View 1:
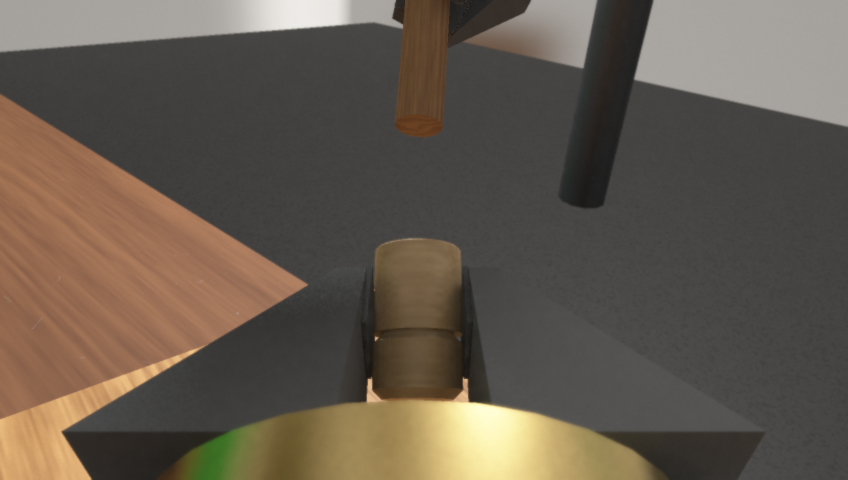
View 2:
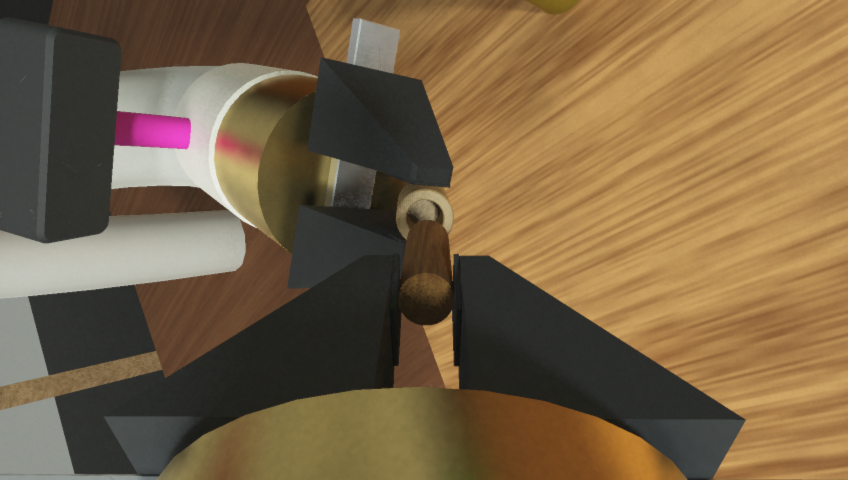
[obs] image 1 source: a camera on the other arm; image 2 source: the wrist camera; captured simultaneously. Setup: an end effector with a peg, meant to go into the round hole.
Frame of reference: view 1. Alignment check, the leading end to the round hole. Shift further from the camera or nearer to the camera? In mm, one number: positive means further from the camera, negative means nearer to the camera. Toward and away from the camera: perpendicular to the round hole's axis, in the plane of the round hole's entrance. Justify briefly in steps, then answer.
Leading end at (418, 126), round hole at (417, 250)
Gap along the axis ≈ 27.9 mm
Pushed straight in, it lands at (418, 250)
Its miss has a component of 0.0 px nearer to the camera
Scale that way ≈ 1.46 px/mm
Offset = 0.0 / 1.46 = 0.0 mm
=> 0.0
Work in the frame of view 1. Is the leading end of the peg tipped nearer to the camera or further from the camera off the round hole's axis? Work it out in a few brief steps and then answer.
Leading end at (418, 126)
30 mm back along its center line: (427, 7)
If it were straight, that would be at (419, 9)
The difference has a component of 2.5 px nearer to the camera
At about 2.97 px/mm, that's 2.5 / 2.97 = 0.8 mm
Its rear end leans asin(0.8 / 30) = 2° that way, so its leading end points further from the camera
=> Further
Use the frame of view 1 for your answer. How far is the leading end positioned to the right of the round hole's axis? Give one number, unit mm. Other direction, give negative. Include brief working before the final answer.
Leading end at (418, 126), round hole at (417, 250)
Gap along the axis ≈ 27.9 mm
Pushed straight in, it lands at (418, 250)
Its miss has a component of 0.6 px to the right
Scale that way ≈ 5.01 px/mm
Offset = 0.6 / 5.01 = 0.1 mm
=> 0.1
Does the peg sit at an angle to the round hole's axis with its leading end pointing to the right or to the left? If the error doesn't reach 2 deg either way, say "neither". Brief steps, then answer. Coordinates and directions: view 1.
Leading end at (418, 126)
30 mm back along its center line: (427, 7)
If it were straight, that would be at (419, 9)
The difference has a component of 7.9 px to the right
At about 4.37 px/mm, that's 7.9 / 4.37 = 1.8 mm
Its rear end leans asin(1.8 / 30) = 3° that way, so its leading end points to the left
=> Left
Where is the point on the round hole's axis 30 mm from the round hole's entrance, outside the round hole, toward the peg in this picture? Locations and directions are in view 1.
(418, 117)
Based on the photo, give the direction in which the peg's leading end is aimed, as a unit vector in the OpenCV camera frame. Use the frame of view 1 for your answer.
[-0.06, 0.96, -0.28]
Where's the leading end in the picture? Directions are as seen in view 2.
(427, 240)
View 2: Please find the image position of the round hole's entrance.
(425, 218)
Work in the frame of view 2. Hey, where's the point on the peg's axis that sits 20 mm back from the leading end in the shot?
(427, 265)
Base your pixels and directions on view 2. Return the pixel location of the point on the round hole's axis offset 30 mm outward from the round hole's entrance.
(428, 241)
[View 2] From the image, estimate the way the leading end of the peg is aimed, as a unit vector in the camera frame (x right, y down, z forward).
[0.01, -0.28, 0.96]
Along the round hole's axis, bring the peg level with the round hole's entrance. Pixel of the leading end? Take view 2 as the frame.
(425, 218)
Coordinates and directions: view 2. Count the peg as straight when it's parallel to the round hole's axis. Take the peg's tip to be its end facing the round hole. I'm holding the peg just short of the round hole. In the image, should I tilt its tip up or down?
Down
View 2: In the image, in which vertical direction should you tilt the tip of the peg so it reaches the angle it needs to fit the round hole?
Down
